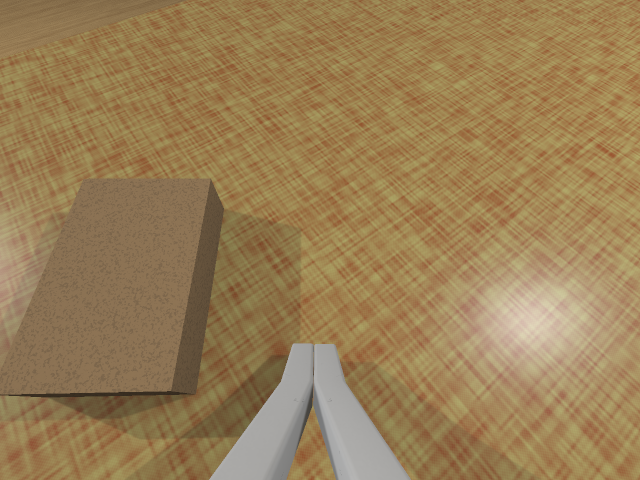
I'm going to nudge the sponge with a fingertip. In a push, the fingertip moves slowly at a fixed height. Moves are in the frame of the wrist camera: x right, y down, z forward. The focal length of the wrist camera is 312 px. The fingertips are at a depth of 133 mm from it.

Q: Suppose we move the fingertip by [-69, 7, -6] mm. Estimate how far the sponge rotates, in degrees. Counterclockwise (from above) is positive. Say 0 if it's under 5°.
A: -23
